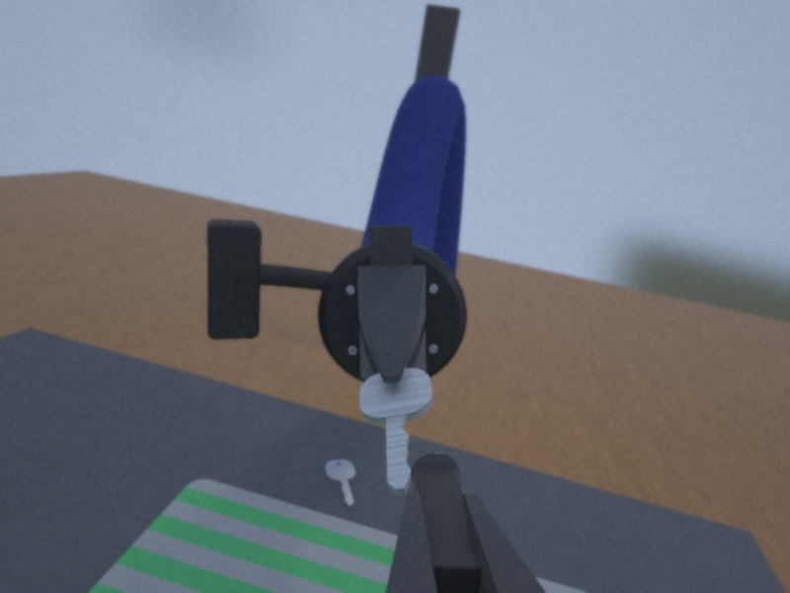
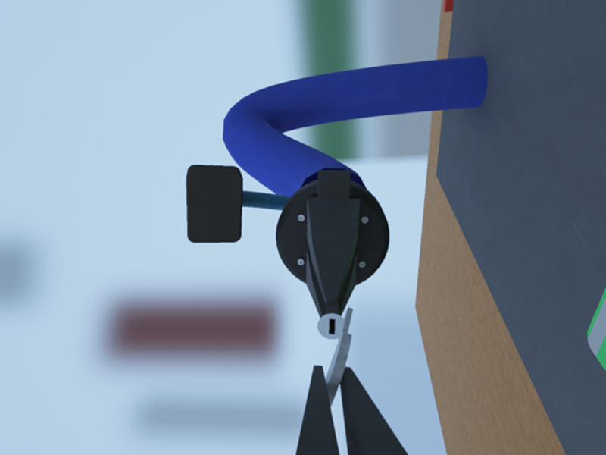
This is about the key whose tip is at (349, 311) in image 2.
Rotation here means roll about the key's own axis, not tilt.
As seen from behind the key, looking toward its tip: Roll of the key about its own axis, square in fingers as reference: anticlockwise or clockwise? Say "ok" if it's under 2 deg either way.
clockwise
